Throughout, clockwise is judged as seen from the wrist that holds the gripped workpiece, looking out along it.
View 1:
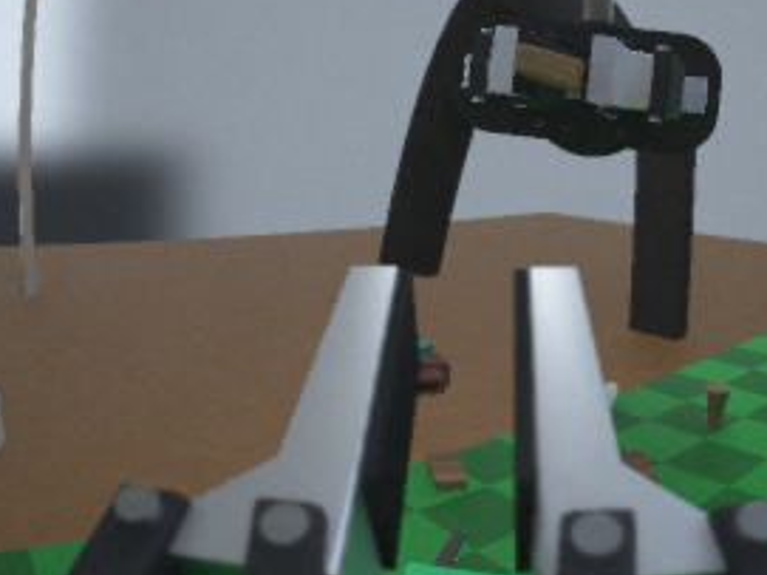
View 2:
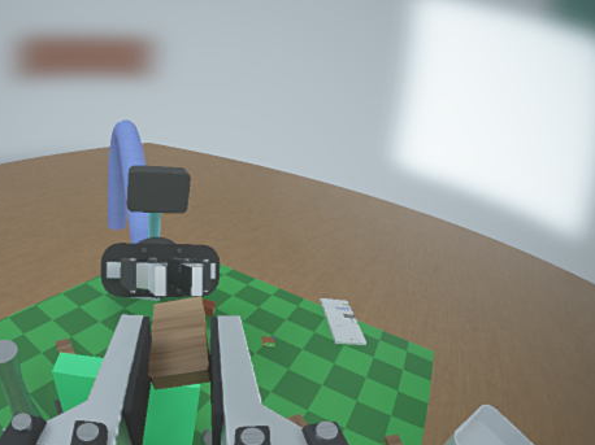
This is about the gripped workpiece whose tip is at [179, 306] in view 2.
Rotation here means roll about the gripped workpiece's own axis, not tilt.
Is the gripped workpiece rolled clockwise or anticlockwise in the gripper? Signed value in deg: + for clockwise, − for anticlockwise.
-10

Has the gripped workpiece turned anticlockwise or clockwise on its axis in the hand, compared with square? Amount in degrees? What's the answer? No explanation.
anticlockwise, 10°

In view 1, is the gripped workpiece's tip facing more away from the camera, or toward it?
toward
